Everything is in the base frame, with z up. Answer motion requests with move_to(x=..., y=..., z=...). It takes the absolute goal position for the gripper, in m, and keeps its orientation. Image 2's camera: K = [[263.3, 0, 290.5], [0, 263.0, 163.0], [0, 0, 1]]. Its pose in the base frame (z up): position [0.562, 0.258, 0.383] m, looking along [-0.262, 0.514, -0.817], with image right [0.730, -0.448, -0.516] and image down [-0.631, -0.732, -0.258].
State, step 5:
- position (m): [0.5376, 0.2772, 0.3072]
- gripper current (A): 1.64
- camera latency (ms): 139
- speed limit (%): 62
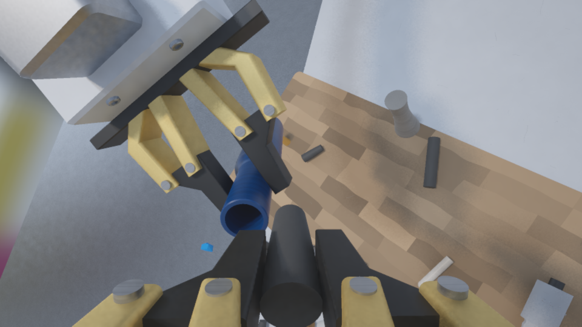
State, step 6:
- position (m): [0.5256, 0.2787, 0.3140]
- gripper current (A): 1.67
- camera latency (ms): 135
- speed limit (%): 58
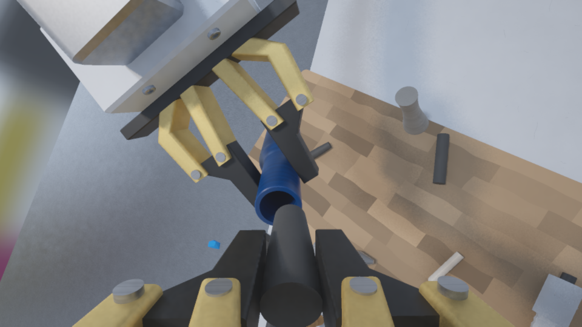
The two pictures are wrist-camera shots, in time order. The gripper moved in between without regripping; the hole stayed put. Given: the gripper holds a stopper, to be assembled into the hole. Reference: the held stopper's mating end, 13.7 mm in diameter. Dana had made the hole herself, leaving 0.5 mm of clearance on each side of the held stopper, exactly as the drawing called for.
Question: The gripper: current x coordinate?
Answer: 0.5256 m

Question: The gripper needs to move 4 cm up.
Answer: move_to(x=0.5256, y=0.2787, z=0.3540)

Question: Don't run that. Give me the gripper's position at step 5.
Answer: [0.5376, 0.2772, 0.3072]
